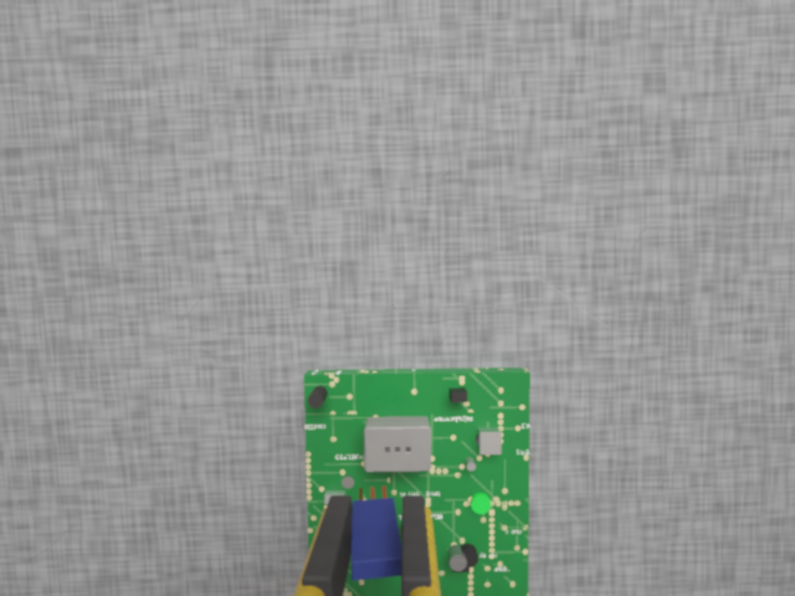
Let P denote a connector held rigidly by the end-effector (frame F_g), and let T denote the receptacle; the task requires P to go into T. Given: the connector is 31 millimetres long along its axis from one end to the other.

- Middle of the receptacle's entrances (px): [397, 450]
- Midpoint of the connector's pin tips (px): [372, 488]
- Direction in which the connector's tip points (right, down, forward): [-0.11, -0.06, 0.99]
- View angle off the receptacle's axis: 26°
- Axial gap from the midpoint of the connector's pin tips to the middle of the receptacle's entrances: 11.7 mm
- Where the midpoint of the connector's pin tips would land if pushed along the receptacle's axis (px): [374, 468]
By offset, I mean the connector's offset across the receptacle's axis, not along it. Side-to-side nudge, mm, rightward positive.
7.5 mm
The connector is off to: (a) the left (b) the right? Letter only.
a
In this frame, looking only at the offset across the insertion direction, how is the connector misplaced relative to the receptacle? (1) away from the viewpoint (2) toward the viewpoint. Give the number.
1
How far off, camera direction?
6.9 mm too far from the camera.
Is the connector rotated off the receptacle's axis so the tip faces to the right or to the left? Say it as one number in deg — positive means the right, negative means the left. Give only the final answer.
-6
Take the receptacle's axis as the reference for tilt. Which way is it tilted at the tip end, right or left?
left
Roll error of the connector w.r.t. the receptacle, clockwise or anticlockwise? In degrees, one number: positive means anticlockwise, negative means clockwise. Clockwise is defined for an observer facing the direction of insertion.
0
